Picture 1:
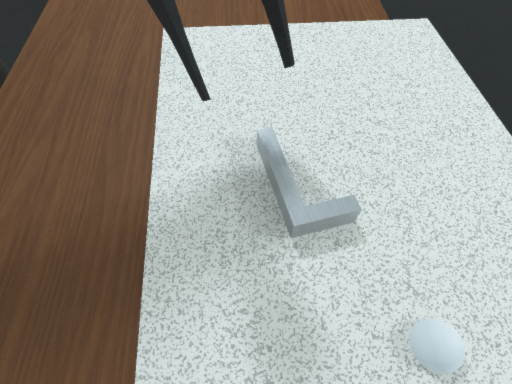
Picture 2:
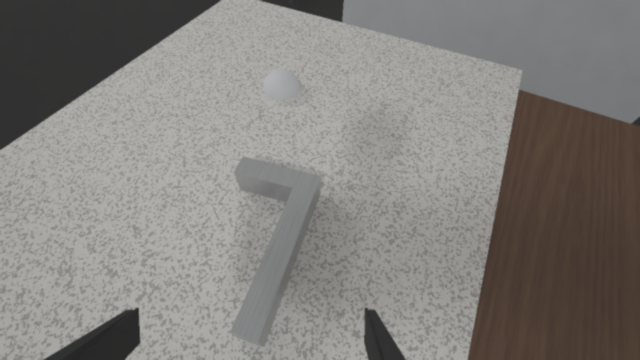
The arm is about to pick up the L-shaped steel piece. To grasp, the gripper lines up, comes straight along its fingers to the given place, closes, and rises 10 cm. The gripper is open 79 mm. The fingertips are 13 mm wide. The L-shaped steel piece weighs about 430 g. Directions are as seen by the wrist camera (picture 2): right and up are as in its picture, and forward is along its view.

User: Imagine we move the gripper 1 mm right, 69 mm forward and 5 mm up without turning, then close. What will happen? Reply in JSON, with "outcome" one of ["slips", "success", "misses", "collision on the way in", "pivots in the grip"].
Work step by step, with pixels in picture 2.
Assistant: Open fingertips: [212, 258] and [348, 258]
Their height above the table: 28 mm
Way in: clear.
Between the pads: nothing. They close 1 mm to the side of it.
Answer: {"outcome": "misses"}
